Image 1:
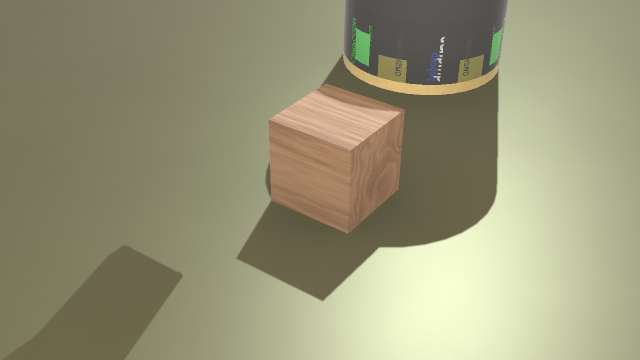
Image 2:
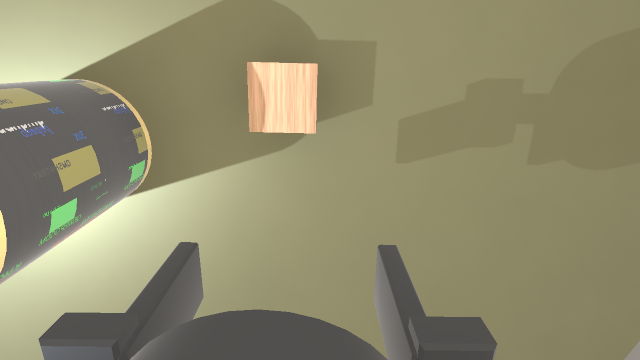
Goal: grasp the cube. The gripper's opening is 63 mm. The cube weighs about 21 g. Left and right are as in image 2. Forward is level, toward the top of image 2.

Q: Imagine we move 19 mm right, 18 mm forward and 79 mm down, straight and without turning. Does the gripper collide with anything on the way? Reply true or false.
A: false
